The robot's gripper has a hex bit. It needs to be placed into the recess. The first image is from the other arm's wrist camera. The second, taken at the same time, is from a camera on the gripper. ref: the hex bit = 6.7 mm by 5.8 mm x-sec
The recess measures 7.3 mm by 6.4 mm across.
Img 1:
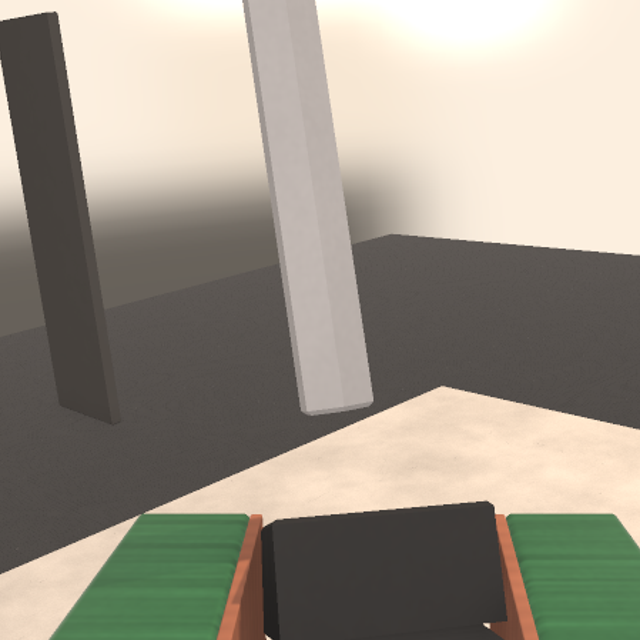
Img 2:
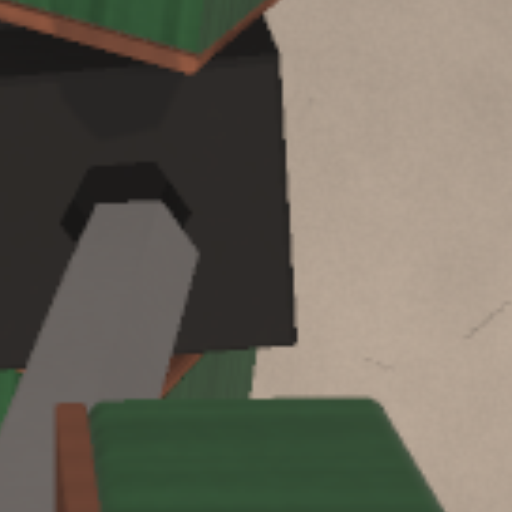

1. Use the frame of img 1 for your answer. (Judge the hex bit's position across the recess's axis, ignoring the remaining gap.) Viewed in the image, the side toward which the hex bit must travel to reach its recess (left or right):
Right
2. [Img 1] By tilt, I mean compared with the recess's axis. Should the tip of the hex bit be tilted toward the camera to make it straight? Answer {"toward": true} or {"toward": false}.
{"toward": true}
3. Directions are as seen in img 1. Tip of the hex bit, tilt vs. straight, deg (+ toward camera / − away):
-11°
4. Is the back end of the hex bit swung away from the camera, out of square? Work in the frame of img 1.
No
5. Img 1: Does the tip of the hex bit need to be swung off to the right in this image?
No.
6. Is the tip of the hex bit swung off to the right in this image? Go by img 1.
Yes.
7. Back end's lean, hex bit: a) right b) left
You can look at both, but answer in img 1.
b
